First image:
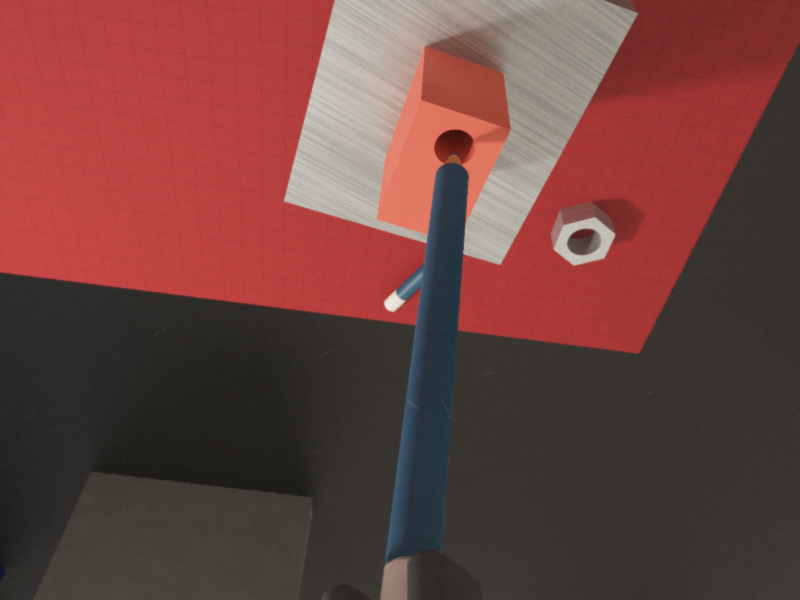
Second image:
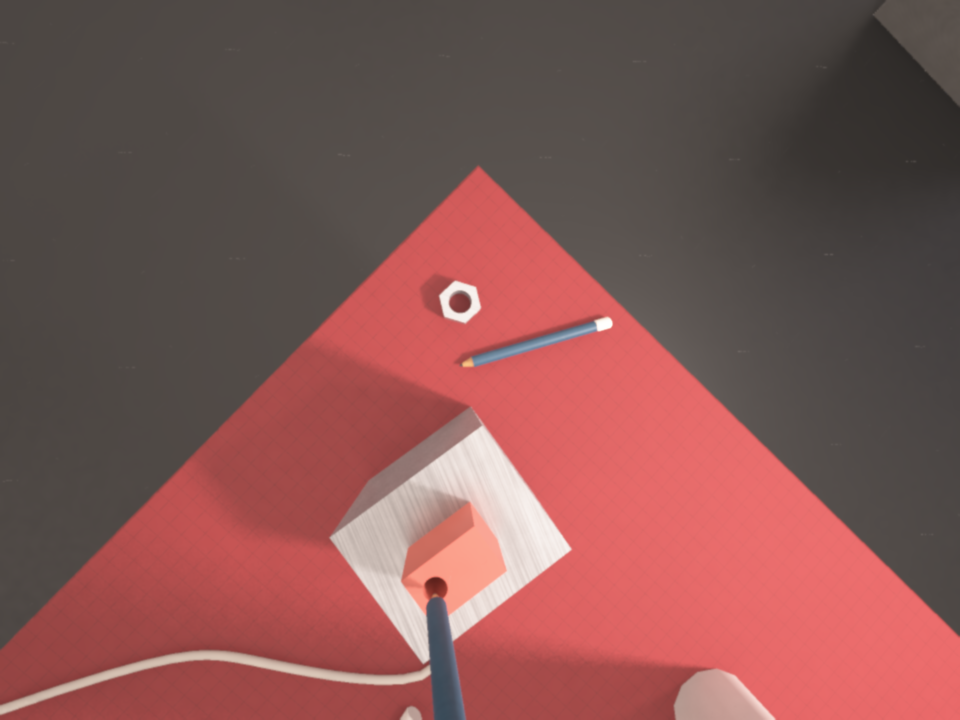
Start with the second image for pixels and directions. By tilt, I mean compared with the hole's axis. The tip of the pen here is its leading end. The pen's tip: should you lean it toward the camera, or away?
toward
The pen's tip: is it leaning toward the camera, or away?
away
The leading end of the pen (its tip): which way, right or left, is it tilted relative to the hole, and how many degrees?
Left, 5°
